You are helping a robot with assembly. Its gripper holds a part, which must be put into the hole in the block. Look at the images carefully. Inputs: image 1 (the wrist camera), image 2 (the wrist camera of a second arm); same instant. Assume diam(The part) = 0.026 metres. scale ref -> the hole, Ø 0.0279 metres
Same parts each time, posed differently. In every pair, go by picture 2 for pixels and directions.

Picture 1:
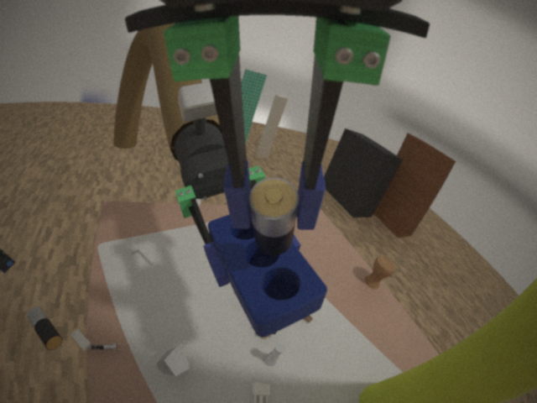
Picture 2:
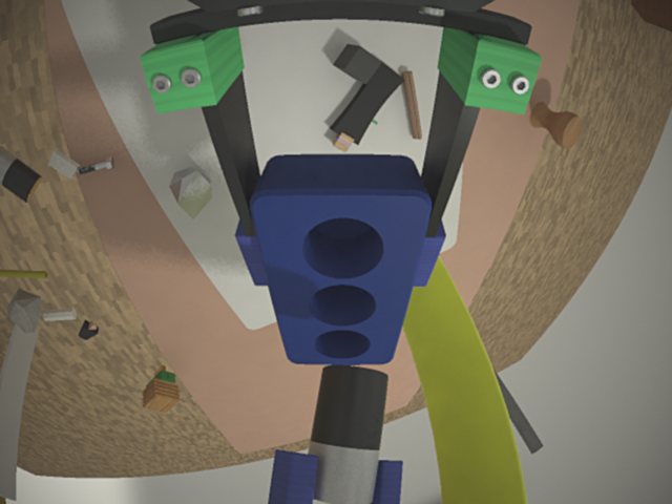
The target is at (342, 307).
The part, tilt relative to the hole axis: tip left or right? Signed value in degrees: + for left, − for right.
-9
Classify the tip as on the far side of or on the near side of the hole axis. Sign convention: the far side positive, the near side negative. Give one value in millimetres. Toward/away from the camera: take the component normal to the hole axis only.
10
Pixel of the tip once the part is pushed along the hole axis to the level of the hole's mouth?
(354, 321)
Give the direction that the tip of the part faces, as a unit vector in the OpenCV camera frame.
[0.15, -0.84, 0.52]
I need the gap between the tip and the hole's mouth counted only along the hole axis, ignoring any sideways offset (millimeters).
25 mm

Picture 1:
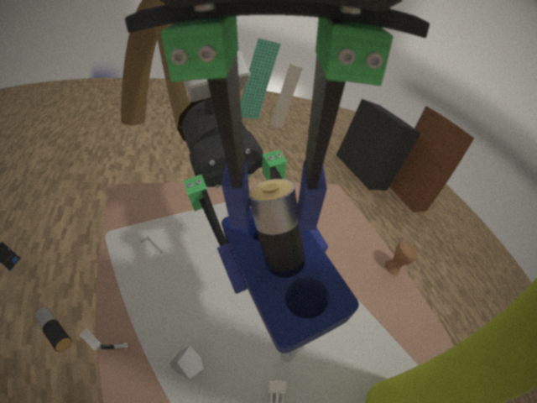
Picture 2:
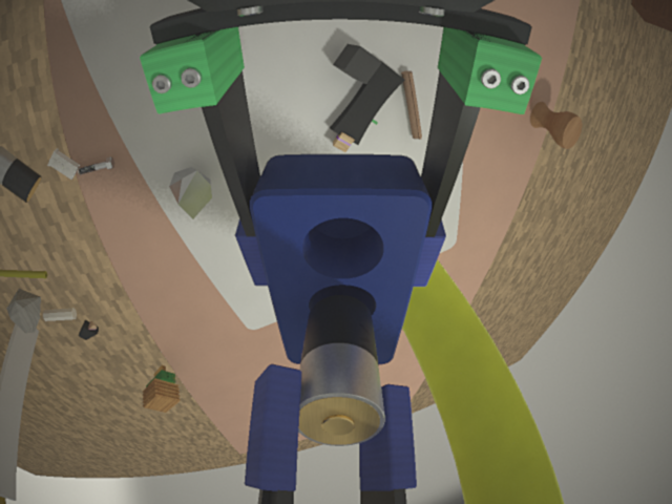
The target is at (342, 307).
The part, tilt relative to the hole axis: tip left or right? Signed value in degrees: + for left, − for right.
0
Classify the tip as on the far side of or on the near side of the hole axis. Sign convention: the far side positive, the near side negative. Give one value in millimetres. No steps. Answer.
2
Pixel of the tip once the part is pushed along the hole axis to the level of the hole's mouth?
(340, 309)
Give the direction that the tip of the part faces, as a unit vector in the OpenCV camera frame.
[0.02, -0.40, 0.91]
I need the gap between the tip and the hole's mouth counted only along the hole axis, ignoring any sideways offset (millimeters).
6 mm

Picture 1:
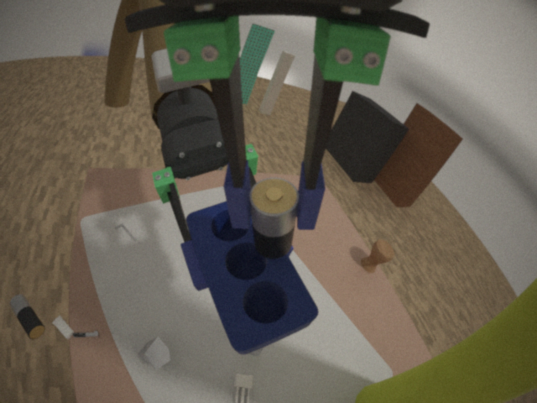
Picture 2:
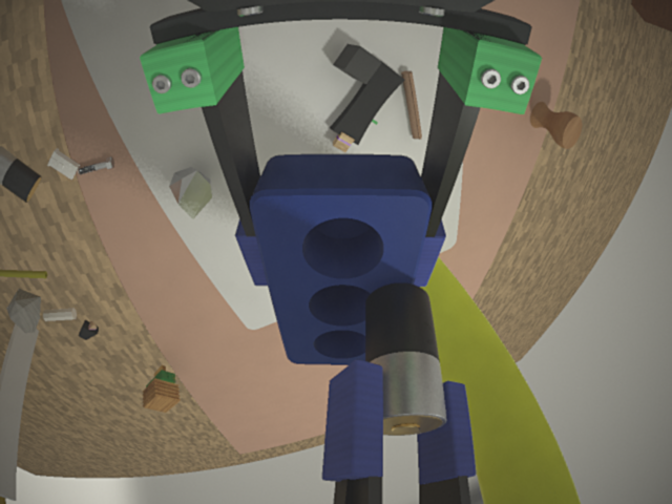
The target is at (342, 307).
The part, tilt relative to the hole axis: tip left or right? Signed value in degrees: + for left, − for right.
-3
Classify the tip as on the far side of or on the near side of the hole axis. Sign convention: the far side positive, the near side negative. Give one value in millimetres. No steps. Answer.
-2
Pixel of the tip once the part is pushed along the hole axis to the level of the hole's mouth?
(397, 299)
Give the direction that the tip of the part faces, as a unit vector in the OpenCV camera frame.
[0.05, -0.69, 0.72]
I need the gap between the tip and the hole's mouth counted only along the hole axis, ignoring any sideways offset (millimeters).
2 mm

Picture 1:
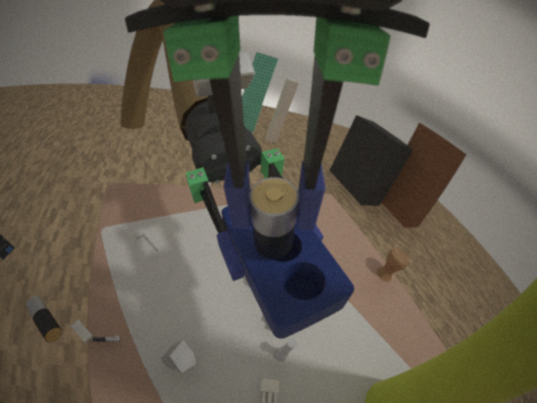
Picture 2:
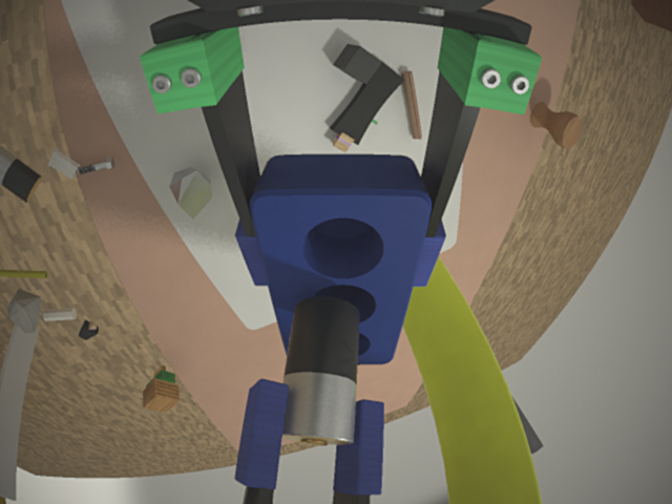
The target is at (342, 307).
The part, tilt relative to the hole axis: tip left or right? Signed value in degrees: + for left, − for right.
-3
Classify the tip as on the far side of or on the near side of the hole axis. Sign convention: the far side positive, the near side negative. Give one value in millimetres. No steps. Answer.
-2
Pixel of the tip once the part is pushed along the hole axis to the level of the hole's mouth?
(327, 303)
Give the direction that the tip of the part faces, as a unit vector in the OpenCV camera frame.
[0.07, -0.77, 0.63]
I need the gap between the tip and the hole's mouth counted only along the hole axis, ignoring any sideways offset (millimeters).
5 mm

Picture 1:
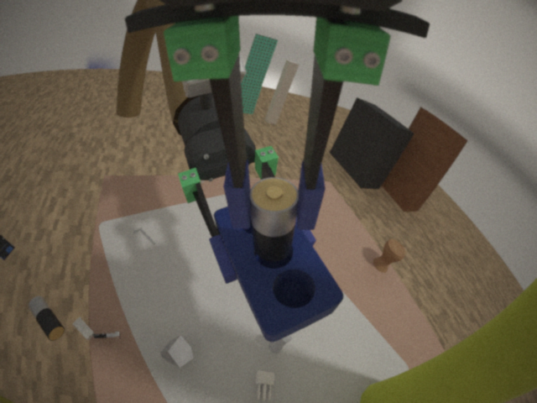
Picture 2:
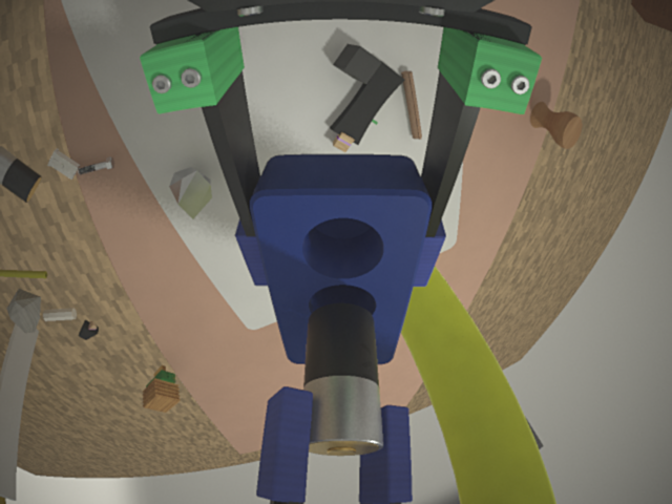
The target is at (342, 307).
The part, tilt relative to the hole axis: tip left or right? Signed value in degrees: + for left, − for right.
0
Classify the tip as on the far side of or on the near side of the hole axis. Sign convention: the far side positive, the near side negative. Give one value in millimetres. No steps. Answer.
0
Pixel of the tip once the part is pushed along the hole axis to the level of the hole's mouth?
(341, 306)
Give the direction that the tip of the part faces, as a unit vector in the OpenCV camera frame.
[0.00, -0.68, 0.73]
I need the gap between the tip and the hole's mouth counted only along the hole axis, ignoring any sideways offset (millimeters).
8 mm
